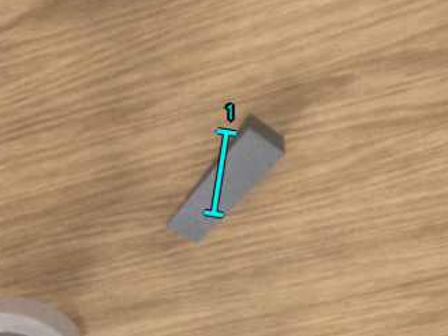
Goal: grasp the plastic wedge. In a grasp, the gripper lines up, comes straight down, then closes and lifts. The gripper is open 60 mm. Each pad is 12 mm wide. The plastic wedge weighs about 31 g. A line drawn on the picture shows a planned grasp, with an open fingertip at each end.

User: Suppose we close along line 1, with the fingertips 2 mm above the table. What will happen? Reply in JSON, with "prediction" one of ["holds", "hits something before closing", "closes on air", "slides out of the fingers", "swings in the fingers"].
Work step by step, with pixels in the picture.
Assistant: Open fingertips: (213, 213) and (226, 132)
Way in: a finger hits the plastic wedge at (233, 145).
Answer: {"prediction": "hits something before closing"}
